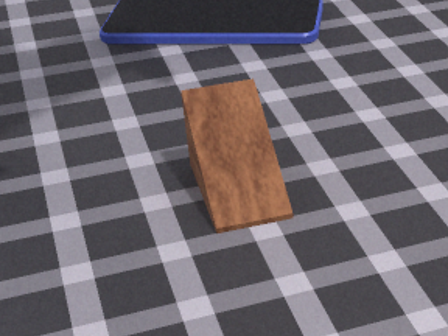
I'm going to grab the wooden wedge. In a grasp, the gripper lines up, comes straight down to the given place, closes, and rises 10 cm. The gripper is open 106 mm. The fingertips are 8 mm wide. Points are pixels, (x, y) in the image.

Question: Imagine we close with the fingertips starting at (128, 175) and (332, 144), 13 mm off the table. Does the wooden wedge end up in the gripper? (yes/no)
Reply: yes
